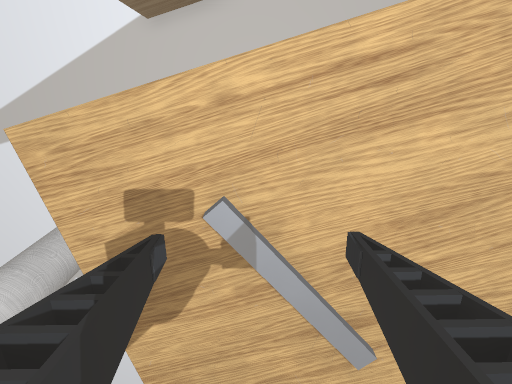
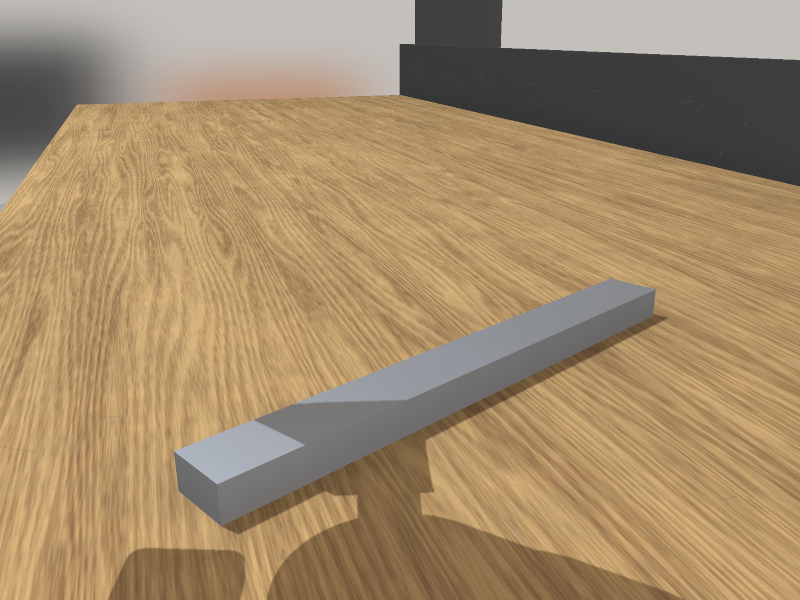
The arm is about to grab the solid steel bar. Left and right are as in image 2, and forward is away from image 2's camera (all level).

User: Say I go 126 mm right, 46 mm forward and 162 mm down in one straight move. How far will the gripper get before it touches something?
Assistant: All the way
